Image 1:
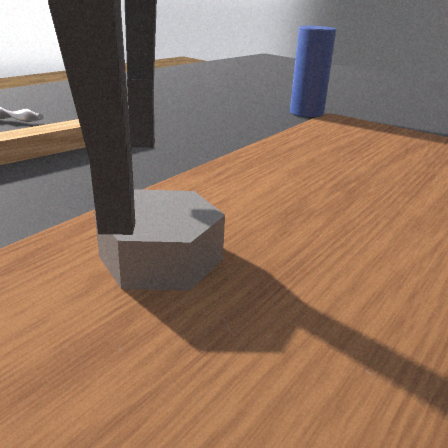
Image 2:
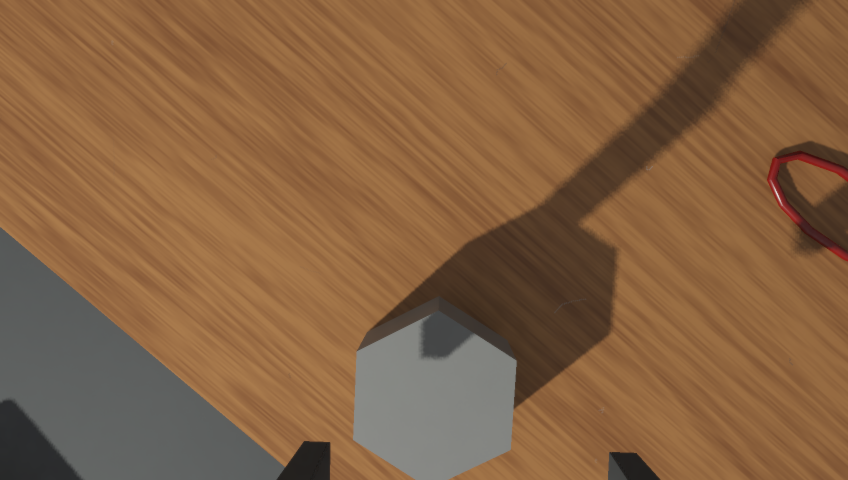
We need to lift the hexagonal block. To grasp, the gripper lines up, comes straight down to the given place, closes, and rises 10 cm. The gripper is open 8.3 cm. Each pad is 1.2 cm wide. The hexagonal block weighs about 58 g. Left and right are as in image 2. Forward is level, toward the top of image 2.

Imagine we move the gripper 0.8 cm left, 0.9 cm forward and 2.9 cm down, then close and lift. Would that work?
Yes

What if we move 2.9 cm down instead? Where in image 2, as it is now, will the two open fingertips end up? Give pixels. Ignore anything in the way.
[347, 420] and [582, 428]

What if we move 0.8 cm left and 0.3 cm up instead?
[299, 467] and [582, 478]
